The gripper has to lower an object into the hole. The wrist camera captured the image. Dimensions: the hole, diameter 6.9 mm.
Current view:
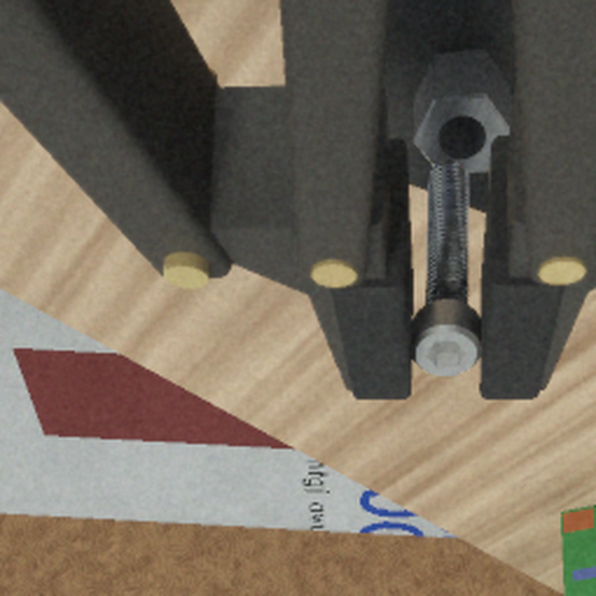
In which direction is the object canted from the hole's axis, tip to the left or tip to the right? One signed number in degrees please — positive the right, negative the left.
0.0
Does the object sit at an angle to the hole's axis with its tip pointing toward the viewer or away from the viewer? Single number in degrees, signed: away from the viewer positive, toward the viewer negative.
0.0
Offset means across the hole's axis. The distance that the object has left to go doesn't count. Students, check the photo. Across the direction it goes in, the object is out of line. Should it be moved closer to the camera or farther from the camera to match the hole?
Closer
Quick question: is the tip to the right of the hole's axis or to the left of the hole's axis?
Left
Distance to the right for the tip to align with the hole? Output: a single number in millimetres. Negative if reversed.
1.9
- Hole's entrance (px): (462, 137)
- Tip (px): (448, 177)
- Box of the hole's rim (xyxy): [438, 115, 486, 159]
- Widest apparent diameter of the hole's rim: 48 px
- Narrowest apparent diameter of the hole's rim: 43 px
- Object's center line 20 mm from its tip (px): (447, 274)
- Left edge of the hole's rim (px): (438, 138)
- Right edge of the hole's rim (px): (486, 137)
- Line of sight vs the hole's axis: 35.7°
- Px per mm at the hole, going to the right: 7.0
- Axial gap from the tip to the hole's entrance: 2.5 mm
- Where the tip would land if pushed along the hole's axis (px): (448, 165)
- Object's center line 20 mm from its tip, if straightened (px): (447, 274)
